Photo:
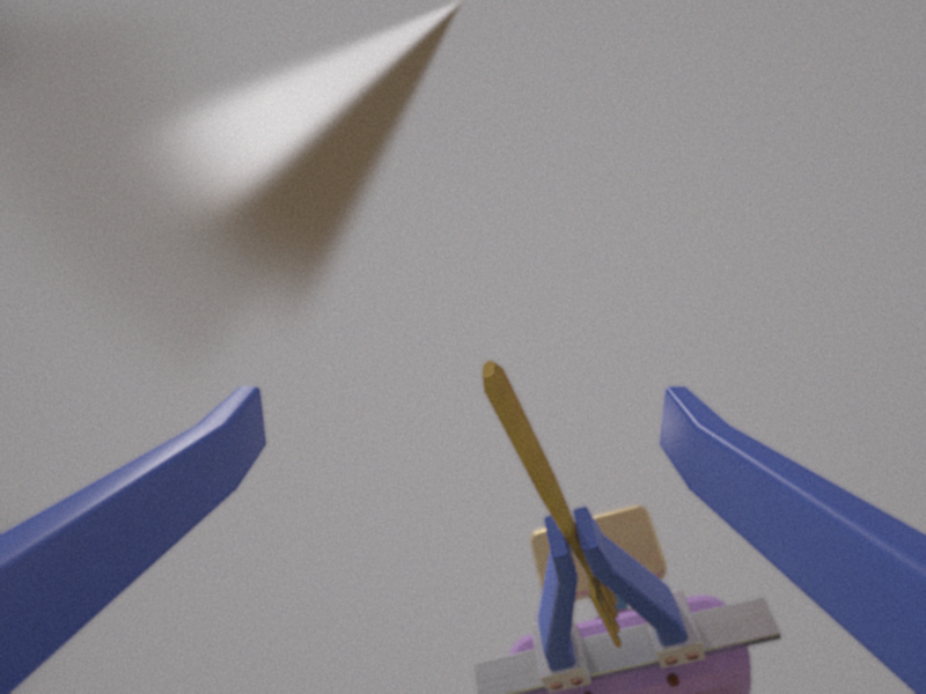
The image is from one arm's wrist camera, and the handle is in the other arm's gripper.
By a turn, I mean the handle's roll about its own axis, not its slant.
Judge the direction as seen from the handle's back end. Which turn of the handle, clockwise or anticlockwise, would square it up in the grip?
Clockwise
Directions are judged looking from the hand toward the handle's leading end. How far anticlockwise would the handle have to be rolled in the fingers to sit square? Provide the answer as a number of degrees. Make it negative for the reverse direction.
-10
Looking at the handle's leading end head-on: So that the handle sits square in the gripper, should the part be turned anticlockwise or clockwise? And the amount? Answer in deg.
Anticlockwise, 10°
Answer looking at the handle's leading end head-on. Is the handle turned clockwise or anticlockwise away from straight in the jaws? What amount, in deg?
Clockwise, 10°
